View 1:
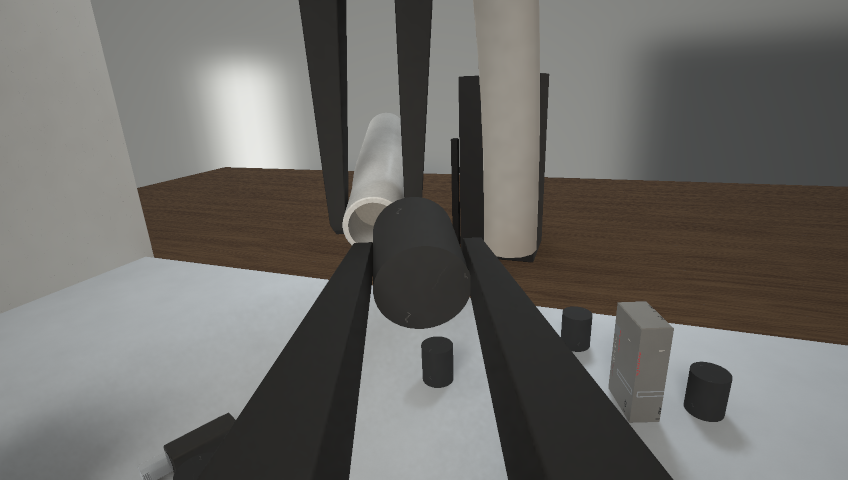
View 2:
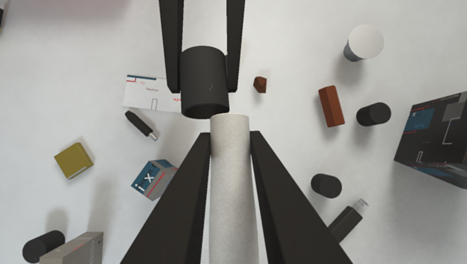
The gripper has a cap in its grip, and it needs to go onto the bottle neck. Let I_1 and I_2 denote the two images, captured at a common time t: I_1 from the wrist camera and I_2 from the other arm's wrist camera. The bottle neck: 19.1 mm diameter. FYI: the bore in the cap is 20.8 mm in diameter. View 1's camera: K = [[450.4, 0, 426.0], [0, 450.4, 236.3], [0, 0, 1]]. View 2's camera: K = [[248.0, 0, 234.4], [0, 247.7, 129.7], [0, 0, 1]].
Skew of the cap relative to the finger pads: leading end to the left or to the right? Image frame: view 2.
right
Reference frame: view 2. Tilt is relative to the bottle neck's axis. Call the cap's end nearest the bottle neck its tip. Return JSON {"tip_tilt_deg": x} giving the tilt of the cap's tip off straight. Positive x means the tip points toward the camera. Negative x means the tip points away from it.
{"tip_tilt_deg": 3.1}
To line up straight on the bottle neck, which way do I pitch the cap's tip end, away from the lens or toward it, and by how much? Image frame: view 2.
Away from the lens, 3.1°
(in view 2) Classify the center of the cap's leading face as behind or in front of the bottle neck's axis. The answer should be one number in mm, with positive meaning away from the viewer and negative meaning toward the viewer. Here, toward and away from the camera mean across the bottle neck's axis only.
+1.8
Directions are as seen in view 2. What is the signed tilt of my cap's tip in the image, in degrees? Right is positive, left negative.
2.9°
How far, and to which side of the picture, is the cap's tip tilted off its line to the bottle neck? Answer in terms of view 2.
2.9° to the right
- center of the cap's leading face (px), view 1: (412, 233)
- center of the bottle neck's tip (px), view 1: (374, 226)
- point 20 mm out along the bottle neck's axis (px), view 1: (370, 257)
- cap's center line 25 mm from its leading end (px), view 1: (421, 279)
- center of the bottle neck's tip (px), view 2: (229, 117)
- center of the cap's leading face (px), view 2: (205, 112)
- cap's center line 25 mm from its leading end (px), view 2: (202, 66)
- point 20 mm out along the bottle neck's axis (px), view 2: (228, 79)
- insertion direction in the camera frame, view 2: [0.04, 0.98, -0.20]
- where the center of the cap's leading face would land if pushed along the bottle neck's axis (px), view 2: (205, 119)
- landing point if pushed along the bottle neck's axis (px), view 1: (412, 228)
